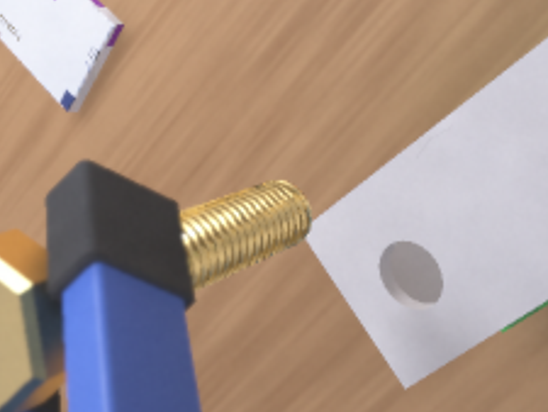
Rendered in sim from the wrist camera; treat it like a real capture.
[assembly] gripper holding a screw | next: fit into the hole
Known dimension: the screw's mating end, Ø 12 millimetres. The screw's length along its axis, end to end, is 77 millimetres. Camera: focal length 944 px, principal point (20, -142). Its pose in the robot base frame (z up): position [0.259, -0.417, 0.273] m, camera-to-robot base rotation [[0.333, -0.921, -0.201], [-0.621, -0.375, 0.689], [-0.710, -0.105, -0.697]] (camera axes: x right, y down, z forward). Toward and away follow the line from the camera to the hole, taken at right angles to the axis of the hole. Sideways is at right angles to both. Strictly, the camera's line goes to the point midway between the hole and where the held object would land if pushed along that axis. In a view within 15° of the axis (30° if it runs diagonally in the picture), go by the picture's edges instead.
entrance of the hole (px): (410, 274)
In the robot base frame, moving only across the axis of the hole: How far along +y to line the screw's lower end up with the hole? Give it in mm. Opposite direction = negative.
-17
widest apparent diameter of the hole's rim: 74 px
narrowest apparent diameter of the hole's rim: 57 px
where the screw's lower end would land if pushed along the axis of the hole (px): (347, 192)
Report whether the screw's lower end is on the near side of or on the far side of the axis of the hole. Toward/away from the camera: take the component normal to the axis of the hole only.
far side
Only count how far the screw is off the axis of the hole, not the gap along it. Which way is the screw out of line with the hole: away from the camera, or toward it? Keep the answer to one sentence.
It is out of line away from the camera.
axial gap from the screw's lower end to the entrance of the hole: 25 mm
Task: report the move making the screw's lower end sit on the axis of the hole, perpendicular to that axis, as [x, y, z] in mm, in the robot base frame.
[-6.3, -17.0, 0.0]
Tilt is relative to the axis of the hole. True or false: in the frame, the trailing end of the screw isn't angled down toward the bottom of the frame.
False
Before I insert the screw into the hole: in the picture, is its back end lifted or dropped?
Dropped
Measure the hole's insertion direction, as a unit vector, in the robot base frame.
[0.00, 0.00, -1.00]
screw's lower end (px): (284, 211)
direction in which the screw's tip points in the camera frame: [0.70, 0.07, 0.71]
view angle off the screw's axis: 32°
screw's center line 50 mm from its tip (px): (114, 279)
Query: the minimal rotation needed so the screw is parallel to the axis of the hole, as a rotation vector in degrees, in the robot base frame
[-2, 2, 0]
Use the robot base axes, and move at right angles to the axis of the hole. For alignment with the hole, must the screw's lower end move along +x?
no
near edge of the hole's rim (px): (438, 265)
